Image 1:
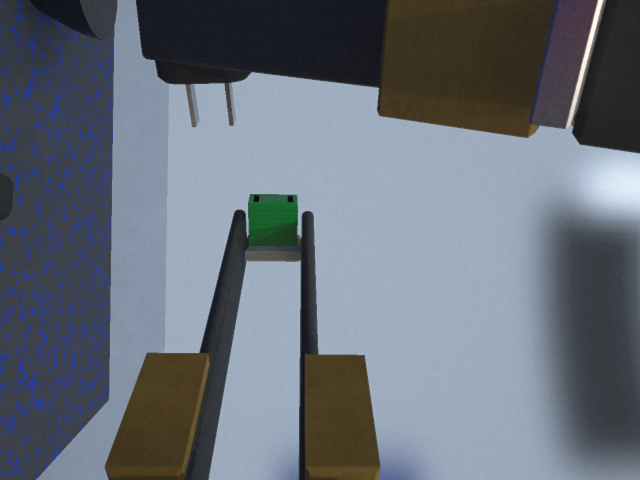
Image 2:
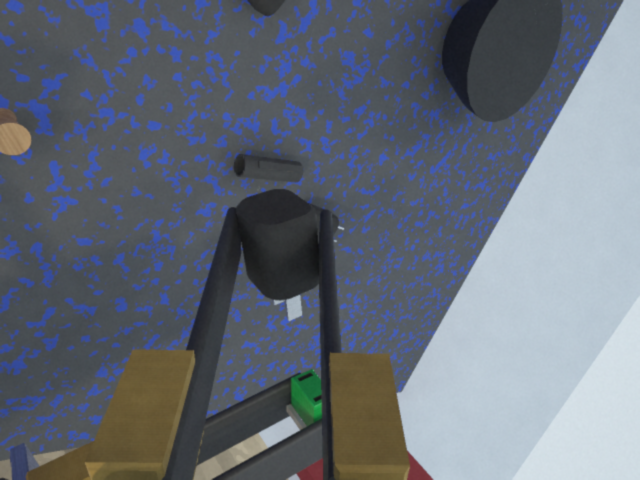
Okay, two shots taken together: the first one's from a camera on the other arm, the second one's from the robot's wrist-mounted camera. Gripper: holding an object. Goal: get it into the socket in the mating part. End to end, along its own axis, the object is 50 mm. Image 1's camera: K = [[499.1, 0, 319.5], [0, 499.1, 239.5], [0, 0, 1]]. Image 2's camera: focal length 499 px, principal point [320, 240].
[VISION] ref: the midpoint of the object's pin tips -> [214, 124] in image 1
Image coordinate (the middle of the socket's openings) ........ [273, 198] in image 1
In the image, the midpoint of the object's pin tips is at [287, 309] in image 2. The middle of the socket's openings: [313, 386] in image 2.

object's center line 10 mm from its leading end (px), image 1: [210, 95]
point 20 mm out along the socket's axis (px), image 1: [273, 146]
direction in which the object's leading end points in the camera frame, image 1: [0.02, 0.86, 0.51]
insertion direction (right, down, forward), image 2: [-0.04, 0.85, 0.53]
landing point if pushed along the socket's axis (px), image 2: [287, 357]
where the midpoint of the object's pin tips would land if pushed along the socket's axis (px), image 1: [218, 199]
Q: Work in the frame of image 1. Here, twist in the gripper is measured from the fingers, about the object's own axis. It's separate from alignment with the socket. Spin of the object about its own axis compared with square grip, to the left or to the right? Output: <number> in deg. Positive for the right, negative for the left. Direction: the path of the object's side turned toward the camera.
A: 31
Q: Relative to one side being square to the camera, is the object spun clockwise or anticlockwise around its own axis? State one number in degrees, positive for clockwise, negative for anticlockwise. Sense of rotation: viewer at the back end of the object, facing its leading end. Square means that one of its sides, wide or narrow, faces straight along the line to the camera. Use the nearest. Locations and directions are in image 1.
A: 11
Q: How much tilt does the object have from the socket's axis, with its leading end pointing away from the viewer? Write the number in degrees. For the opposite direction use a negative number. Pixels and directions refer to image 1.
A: 4
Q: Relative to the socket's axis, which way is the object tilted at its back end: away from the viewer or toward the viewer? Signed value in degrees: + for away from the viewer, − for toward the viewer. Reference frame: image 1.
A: -4
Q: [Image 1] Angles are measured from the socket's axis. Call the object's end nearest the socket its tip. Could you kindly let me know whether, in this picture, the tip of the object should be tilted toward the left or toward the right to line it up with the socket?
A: The tip should be tilted toward the left.
